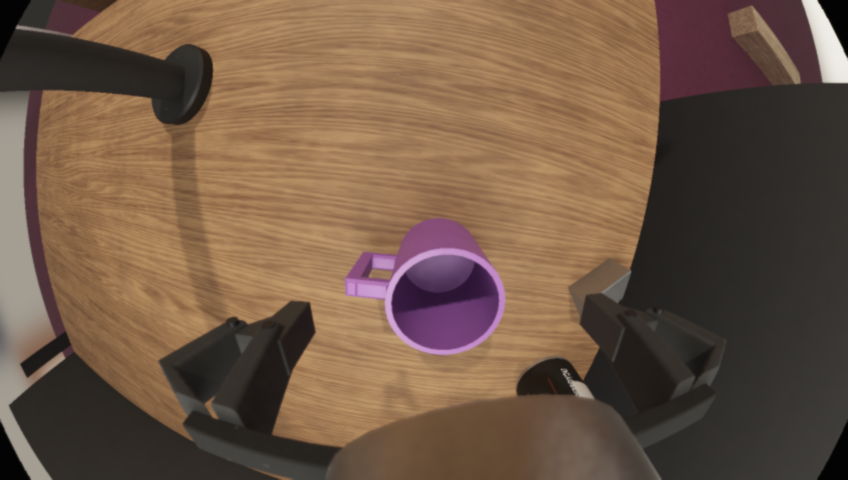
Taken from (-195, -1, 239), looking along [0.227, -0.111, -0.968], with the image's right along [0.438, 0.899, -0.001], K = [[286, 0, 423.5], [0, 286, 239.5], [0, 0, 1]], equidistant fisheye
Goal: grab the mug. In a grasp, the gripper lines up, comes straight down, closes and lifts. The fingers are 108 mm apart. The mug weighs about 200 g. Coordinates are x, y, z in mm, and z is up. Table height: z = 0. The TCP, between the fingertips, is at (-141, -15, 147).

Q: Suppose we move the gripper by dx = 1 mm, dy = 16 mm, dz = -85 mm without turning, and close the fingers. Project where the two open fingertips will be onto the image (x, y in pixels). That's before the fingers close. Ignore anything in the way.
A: (380, 244) and (541, 242)

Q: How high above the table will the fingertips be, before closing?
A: 63 mm

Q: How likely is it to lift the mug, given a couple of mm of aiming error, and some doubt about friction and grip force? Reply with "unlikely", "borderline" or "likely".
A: unlikely

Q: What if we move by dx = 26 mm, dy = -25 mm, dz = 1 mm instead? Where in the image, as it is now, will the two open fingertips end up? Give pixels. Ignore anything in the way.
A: (303, 381) and (543, 379)

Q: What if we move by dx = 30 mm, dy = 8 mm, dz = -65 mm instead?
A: (386, 300) and (554, 294)
